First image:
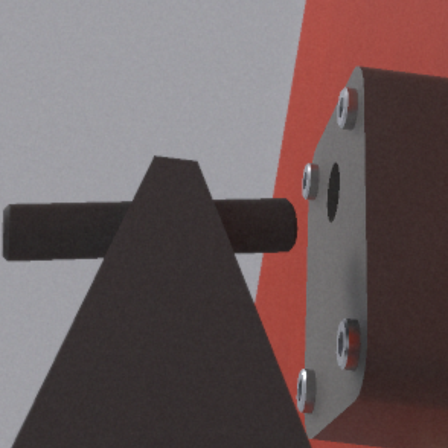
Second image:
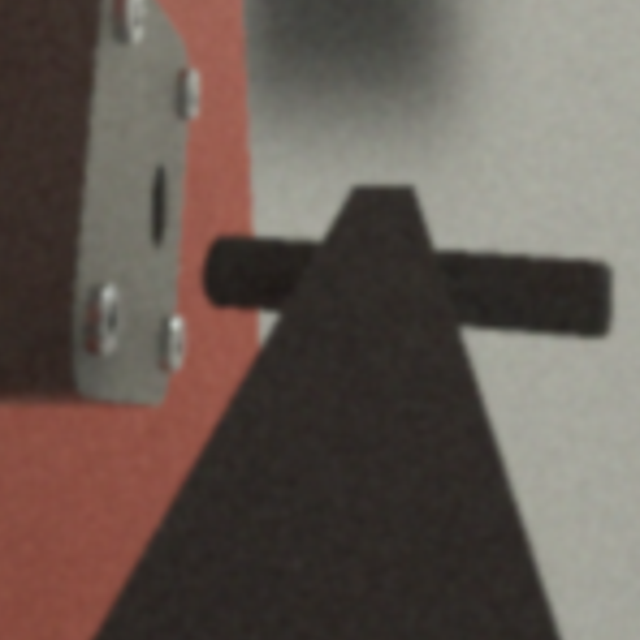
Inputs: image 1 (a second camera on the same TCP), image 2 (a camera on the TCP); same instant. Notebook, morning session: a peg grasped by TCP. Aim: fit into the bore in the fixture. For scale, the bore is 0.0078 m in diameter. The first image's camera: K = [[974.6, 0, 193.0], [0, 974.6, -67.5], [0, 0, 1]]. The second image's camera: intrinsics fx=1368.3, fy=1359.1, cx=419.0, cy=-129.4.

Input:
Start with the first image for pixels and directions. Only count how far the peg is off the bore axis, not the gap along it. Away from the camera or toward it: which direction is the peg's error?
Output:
Toward the camera.
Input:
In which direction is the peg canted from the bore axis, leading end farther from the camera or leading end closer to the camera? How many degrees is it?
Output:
9 deg farther
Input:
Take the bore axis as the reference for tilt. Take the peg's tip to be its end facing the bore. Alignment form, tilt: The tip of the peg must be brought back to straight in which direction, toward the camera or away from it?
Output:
The tip must be brought back 9° toward the camera.
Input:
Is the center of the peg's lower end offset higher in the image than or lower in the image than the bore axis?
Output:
lower
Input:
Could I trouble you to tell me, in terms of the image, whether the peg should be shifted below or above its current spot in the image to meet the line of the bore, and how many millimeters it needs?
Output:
Above, 4.5 mm
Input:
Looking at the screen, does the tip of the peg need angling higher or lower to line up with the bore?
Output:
Lower
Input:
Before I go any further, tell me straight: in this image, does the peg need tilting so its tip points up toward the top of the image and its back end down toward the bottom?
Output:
No
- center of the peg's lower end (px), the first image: (291, 224)
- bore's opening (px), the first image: (333, 192)
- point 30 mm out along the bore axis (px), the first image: (105, 163)
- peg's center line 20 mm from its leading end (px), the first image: (126, 229)
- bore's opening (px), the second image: (159, 206)
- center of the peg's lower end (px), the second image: (212, 269)
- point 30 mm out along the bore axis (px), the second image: (481, 205)
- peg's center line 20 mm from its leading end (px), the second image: (439, 287)
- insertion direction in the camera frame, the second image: [-1.00, 0.01, 0.01]
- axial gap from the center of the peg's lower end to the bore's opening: 6.5 mm
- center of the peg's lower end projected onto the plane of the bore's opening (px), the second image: (136, 270)
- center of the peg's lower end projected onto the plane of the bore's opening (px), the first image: (344, 231)
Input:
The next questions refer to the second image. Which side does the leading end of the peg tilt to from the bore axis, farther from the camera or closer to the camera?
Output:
farther
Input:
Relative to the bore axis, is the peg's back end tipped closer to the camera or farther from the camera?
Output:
closer
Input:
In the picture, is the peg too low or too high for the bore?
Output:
It's too low in the picture.
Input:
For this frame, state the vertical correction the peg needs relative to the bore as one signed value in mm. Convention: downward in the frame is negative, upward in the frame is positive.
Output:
+5.5 mm
